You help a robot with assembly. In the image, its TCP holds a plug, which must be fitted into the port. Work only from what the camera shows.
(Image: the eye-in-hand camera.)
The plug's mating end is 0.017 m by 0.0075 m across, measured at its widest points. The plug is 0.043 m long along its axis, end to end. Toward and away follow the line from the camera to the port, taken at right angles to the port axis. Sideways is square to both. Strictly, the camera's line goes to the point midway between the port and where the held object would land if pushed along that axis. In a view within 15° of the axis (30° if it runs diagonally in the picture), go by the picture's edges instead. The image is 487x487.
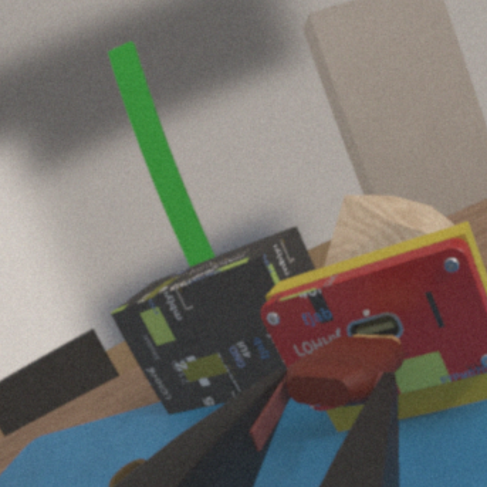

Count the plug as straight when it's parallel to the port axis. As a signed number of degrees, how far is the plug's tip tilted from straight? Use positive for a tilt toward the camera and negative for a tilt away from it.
-12°

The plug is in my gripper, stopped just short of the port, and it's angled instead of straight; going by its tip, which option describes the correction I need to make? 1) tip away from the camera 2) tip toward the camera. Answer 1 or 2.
2

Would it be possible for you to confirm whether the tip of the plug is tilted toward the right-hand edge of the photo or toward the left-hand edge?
It is tilted toward the right-hand edge.

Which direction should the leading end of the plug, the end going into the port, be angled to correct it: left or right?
left

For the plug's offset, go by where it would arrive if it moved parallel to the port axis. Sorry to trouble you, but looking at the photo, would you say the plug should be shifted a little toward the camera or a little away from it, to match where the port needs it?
away

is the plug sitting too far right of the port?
yes

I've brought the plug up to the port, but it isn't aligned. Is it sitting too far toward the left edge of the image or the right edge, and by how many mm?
The right edge, 2.4 mm

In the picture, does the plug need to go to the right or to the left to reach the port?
It needs to go to the left.

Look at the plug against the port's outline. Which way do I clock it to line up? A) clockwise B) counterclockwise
B
